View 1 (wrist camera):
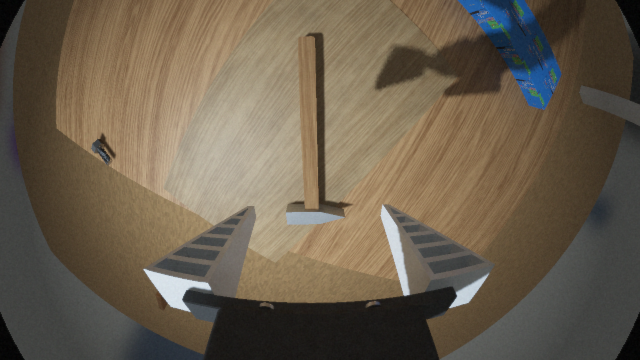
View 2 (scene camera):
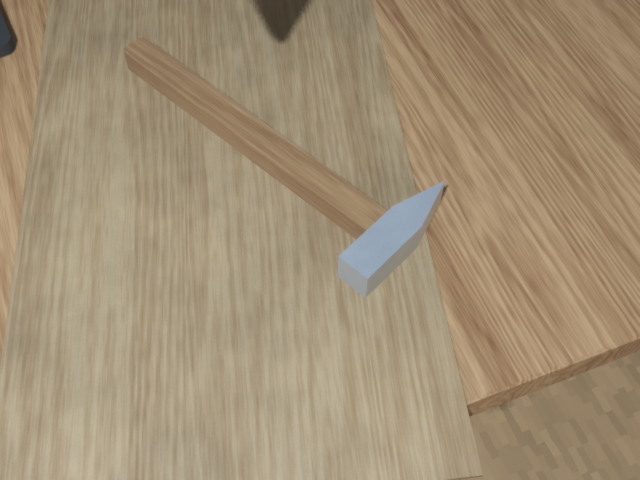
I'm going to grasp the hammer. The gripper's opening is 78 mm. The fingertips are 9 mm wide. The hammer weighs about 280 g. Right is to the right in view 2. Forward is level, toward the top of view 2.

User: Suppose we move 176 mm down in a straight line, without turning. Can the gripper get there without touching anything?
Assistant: No
